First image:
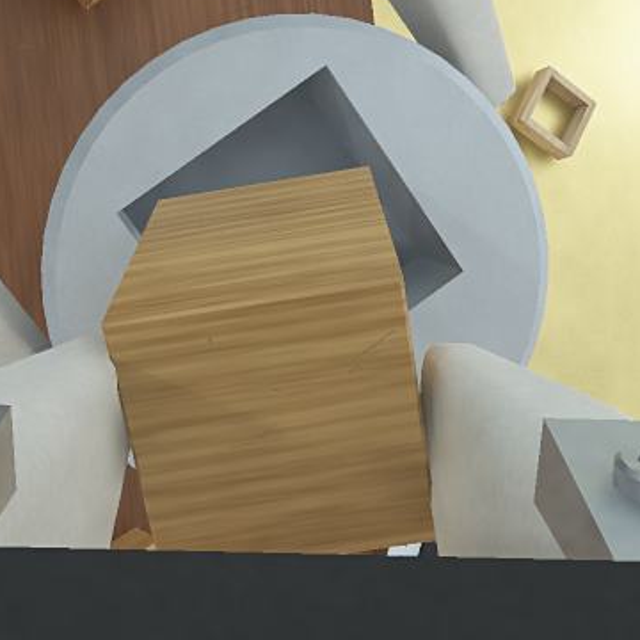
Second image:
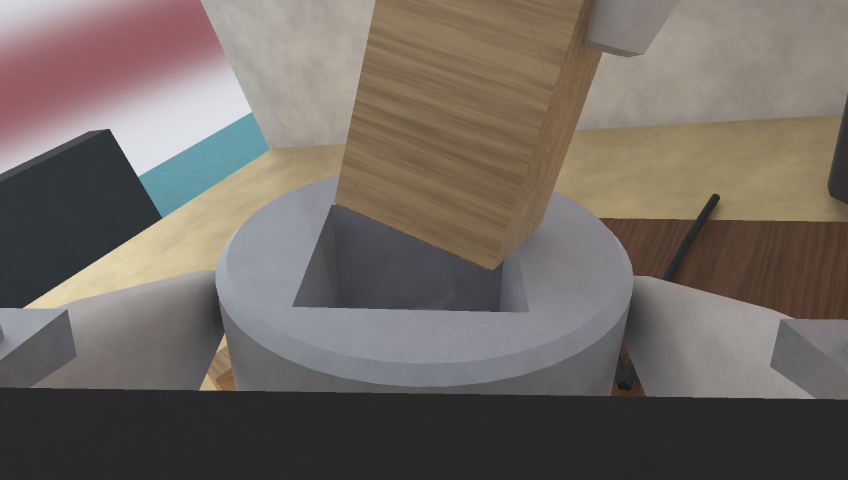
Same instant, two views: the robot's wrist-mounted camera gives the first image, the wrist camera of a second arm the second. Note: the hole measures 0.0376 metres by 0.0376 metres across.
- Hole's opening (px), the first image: (294, 243)
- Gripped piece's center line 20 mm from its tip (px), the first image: (279, 333)
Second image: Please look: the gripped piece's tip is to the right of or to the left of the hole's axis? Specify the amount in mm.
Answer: 5.3 mm right
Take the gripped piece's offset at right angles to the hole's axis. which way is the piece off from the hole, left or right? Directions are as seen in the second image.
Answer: right
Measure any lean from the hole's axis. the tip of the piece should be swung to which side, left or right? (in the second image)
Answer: right
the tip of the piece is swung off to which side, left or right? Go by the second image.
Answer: left
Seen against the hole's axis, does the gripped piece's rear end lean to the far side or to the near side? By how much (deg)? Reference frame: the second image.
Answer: 5° to the far side
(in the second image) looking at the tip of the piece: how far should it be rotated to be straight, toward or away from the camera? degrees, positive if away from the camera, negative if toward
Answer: +5°
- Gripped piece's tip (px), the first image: (280, 281)
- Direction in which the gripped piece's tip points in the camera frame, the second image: [-0.25, 0.89, 0.39]
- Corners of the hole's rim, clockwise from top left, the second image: (331, 204), (507, 208), (529, 312), (291, 306)
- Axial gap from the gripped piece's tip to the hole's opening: 6.0 mm
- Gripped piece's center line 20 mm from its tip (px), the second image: (475, 110)
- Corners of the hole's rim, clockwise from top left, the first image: (116, 213), (326, 64), (463, 271), (264, 415)
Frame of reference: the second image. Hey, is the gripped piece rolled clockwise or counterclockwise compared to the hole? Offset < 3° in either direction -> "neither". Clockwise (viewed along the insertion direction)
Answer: Clockwise
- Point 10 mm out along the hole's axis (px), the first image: (305, 248)
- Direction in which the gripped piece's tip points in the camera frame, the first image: [0.00, -0.33, 0.94]
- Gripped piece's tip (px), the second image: (444, 215)
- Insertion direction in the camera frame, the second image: [-0.01, 0.88, 0.48]
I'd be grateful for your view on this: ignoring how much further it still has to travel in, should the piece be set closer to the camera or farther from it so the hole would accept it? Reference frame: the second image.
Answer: closer
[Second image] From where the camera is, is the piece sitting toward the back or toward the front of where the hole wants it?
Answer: back
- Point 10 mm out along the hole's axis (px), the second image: (415, 201)
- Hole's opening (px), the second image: (415, 250)
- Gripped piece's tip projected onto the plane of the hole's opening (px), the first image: (275, 277)
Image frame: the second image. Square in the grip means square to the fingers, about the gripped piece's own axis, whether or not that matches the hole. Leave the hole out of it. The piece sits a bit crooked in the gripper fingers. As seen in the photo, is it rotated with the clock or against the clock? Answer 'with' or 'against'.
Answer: against
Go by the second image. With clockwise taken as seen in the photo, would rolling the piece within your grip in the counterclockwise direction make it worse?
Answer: Yes
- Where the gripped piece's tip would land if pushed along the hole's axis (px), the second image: (444, 244)
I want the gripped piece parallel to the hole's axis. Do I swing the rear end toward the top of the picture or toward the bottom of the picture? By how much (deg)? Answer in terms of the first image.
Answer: 12° up
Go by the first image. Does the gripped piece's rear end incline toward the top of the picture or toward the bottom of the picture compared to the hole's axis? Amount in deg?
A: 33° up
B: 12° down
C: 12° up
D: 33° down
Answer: B
